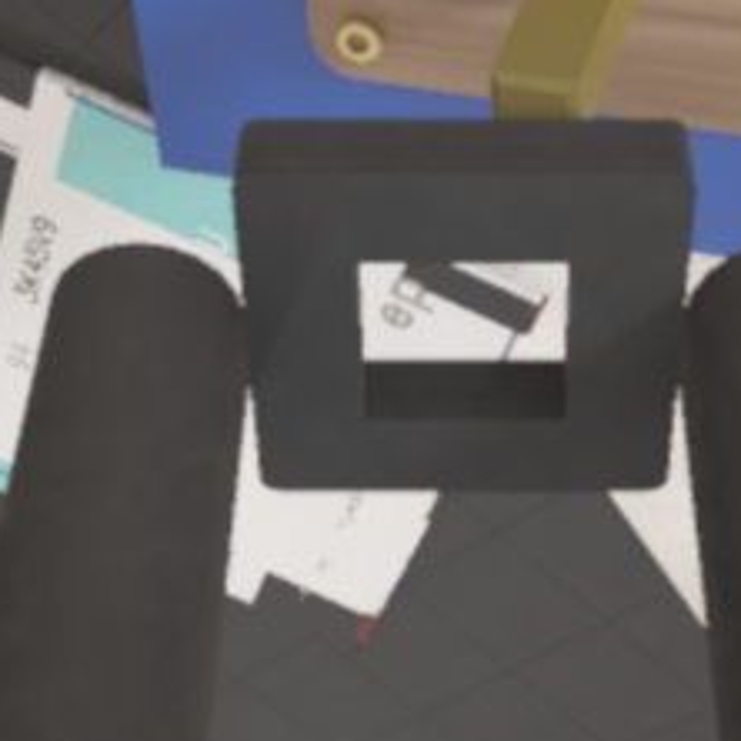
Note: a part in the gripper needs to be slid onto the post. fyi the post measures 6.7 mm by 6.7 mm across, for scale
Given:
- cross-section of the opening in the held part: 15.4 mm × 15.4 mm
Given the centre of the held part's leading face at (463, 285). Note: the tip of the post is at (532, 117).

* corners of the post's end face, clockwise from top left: (497, 84), (566, 94), (566, 150), (499, 140)
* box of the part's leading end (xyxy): [236, 115, 690, 432]
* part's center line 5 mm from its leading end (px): (463, 330)
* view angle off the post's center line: 40°
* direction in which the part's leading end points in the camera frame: [0.00, -0.65, 0.76]
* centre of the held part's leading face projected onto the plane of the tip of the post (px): (494, 212)
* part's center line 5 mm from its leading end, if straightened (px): (445, 329)

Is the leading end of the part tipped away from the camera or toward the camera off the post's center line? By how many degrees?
5° away

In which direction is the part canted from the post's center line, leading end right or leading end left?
left

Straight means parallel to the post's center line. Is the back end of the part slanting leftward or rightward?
It slants rightward.

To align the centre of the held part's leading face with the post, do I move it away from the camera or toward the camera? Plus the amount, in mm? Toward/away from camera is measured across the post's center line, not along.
10.3 mm toward

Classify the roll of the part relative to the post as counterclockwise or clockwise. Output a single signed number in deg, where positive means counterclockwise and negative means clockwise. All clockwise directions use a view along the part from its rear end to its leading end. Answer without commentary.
-2
